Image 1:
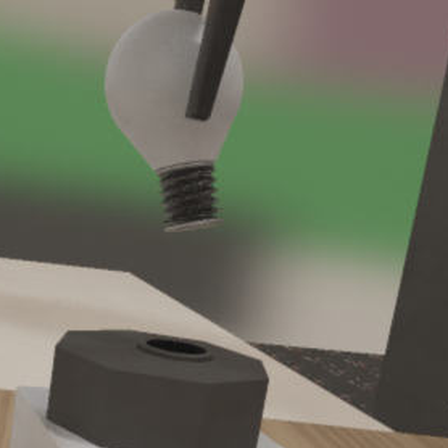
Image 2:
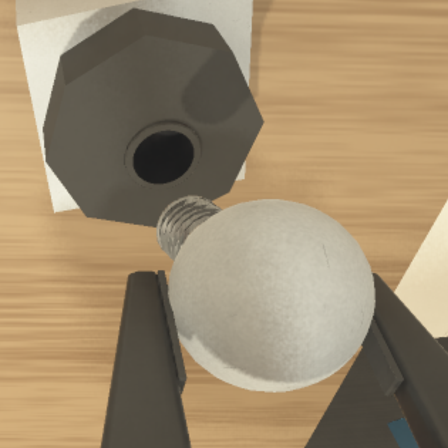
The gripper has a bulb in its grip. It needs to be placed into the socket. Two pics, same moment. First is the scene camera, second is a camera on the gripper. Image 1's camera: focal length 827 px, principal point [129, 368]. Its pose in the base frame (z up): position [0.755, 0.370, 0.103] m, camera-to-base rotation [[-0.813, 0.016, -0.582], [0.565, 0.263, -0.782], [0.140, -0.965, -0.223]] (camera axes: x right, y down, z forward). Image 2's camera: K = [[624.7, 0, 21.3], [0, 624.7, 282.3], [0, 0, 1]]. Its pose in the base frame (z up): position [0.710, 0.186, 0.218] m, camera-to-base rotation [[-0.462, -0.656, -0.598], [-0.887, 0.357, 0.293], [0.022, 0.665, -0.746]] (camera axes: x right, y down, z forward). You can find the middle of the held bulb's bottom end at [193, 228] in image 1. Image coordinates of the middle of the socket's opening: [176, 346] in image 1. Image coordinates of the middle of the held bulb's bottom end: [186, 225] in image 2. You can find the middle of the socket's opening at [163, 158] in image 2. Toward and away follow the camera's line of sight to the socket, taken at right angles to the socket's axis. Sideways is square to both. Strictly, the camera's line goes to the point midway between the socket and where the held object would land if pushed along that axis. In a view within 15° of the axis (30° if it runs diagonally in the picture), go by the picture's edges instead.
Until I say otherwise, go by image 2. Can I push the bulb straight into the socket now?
Not yet. Tilt the bulb's tail end 14 degrees to the left and 11 degrees further from the camera, pivoting on its leading end. Shift the bulb 0.8 mm further from the camera. Then push it straight in.
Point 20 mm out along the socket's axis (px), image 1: [187, 277]
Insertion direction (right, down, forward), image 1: [-0.14, 0.96, 0.22]
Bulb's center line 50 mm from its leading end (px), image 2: [297, 323]
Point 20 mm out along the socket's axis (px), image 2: [177, 196]
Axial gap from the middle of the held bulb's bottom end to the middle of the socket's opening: 34.0 mm
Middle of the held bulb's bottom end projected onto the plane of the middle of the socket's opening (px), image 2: [161, 156]
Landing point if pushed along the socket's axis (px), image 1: [174, 347]
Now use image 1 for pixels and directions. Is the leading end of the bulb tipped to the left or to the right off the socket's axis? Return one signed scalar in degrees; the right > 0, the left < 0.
+17
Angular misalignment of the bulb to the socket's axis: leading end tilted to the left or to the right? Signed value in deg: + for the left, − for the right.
-17
